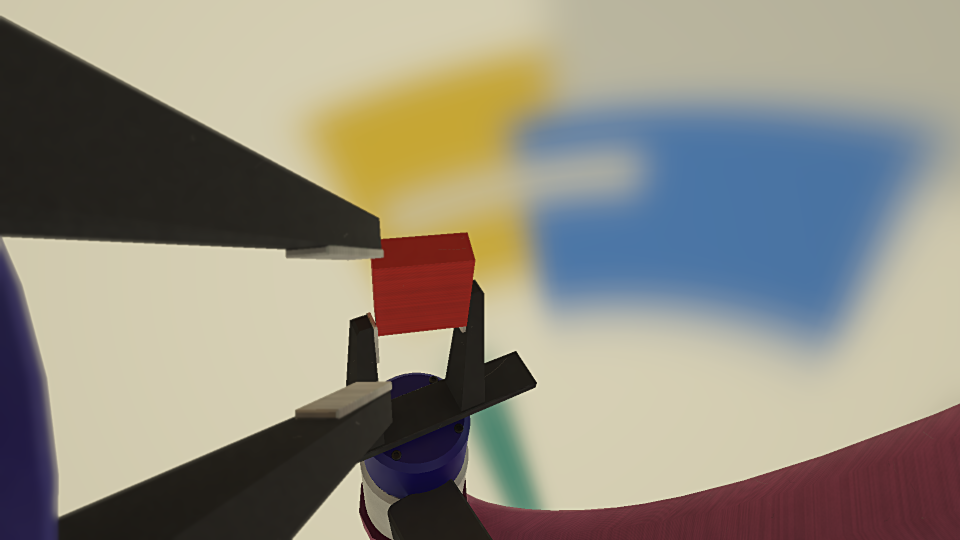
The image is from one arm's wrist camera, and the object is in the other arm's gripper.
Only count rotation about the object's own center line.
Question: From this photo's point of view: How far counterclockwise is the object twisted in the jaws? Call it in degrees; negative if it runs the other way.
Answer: -15
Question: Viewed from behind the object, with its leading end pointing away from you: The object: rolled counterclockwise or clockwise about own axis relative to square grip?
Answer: Counterclockwise
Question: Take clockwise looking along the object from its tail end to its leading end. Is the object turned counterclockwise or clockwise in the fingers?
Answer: Counterclockwise
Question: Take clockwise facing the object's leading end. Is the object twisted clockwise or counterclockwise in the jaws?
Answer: Clockwise
